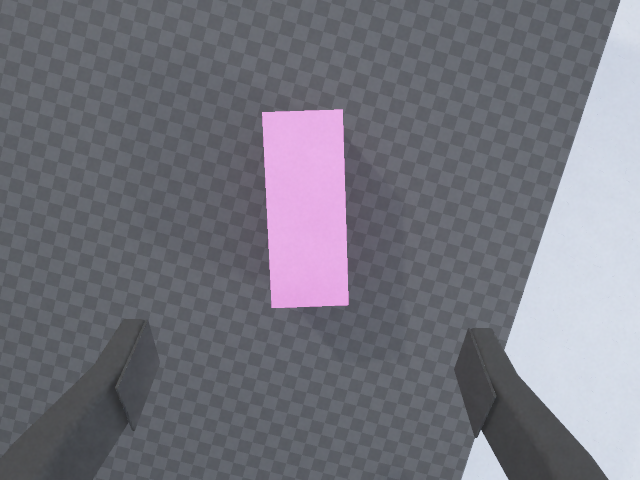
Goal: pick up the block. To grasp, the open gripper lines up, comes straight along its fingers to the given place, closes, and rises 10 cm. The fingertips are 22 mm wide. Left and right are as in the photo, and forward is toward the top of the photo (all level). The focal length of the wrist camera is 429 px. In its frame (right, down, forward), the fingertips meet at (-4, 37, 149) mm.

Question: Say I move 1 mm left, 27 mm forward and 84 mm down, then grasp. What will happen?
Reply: It's held firmly, and lifts cleanly.

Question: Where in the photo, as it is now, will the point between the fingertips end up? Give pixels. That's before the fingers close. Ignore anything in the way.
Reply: (308, 242)

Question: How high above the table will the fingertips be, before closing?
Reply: 52 mm

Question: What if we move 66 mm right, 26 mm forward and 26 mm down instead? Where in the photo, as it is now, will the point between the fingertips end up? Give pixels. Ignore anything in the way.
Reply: (473, 259)

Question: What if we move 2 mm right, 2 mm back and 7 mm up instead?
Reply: (315, 357)
